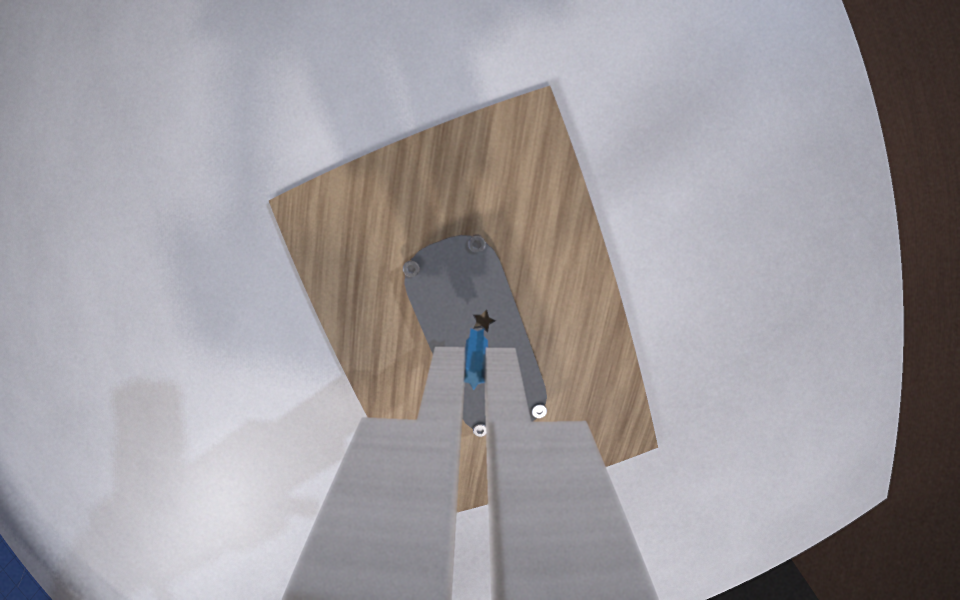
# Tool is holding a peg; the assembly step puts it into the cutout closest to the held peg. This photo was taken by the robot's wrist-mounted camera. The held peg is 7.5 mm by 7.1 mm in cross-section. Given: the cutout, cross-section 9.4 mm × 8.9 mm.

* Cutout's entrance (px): (483, 321)
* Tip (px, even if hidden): (477, 336)
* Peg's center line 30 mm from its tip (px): (474, 376)
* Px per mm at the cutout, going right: 2.7
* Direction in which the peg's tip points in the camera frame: [0.03, -0.30, 0.95]
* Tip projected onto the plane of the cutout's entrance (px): (477, 321)
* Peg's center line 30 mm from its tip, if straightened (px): (476, 373)
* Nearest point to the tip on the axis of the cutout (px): (483, 336)
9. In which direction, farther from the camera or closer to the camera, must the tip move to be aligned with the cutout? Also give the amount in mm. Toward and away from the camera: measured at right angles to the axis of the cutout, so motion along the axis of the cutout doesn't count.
0.0 mm
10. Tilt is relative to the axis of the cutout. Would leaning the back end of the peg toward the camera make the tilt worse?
No
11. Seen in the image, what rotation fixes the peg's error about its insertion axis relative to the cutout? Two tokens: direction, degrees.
anticlockwise 22
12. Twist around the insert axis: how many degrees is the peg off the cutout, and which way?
22°, clockwise
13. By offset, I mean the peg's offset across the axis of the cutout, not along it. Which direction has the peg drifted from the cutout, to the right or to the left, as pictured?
It has drifted to the left.
